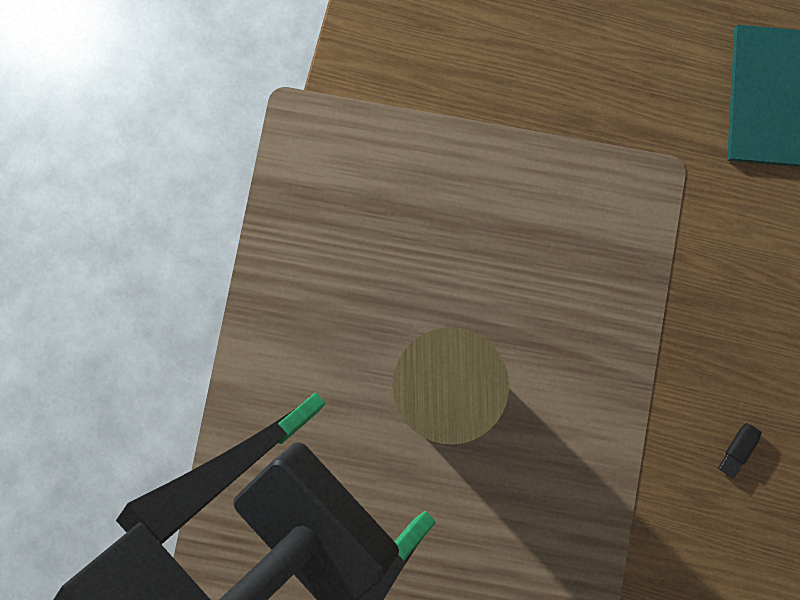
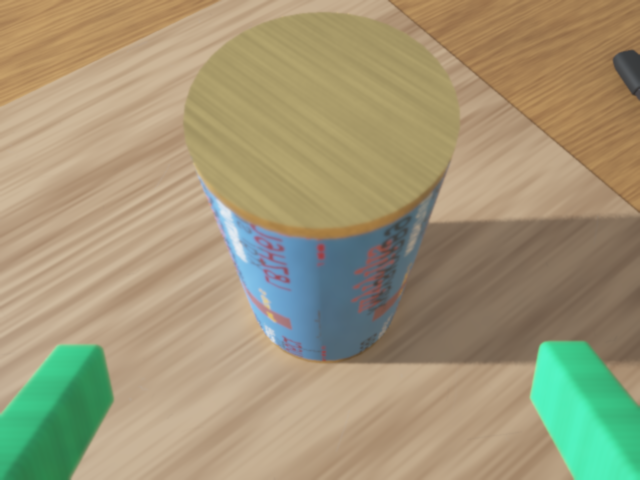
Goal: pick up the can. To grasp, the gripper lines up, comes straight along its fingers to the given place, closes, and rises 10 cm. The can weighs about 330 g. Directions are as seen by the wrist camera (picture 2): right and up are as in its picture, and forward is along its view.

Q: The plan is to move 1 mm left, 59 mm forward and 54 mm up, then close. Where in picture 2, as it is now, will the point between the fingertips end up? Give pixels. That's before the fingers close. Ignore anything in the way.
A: (318, 145)

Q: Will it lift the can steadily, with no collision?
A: Yes.

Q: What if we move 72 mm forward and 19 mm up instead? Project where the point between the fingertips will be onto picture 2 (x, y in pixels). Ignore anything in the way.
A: (320, 258)

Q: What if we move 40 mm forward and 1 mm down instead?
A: (320, 335)

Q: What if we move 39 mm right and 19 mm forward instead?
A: (490, 350)

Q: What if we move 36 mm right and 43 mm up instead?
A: (509, 146)

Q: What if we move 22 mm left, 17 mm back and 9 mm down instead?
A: (182, 457)

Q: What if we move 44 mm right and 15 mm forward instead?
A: (519, 354)

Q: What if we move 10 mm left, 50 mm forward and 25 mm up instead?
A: (284, 241)
